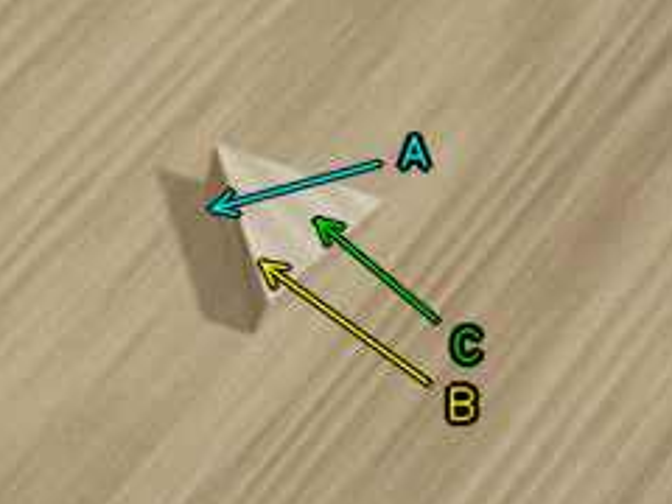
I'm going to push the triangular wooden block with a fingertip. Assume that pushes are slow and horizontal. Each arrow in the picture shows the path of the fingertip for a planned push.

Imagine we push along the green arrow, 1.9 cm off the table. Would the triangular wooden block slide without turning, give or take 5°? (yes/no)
no
